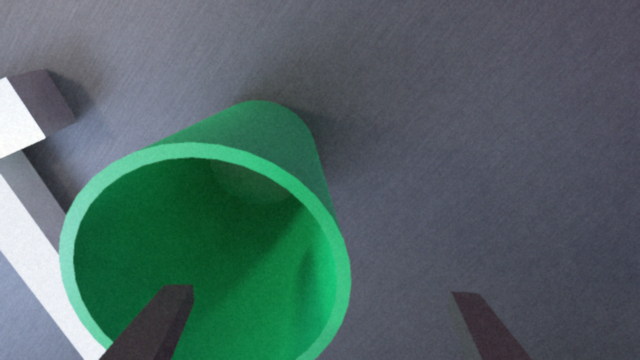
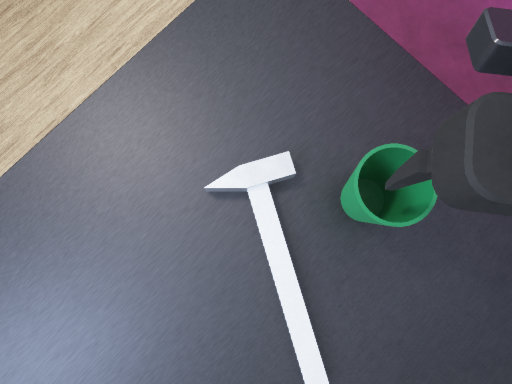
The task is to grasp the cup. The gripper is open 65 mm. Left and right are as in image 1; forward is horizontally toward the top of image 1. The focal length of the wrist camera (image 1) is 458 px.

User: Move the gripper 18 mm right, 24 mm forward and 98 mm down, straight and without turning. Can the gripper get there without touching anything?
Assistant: No.

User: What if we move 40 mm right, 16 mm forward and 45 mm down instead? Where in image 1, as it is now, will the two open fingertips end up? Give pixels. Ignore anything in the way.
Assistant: [346, 172] and [543, 177]

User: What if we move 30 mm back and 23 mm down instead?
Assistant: [222, 327] and [421, 332]
